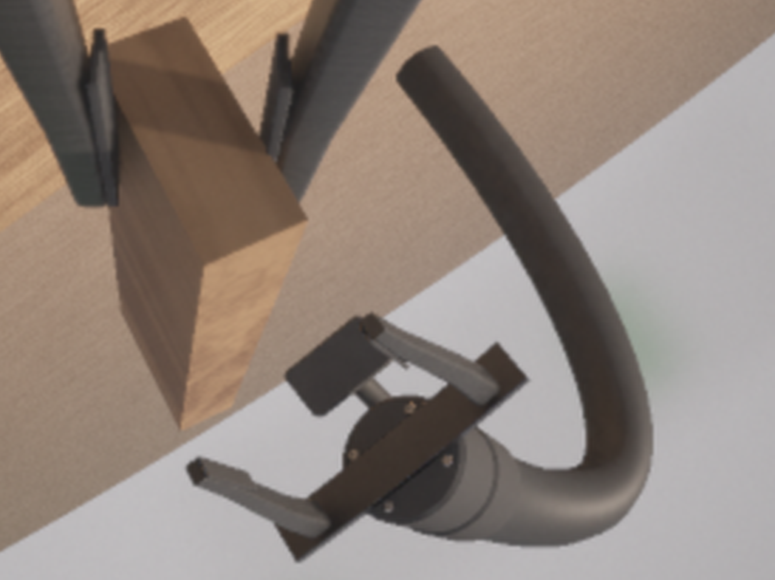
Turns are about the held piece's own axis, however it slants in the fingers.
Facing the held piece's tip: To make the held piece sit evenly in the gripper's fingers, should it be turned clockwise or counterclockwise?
counterclockwise
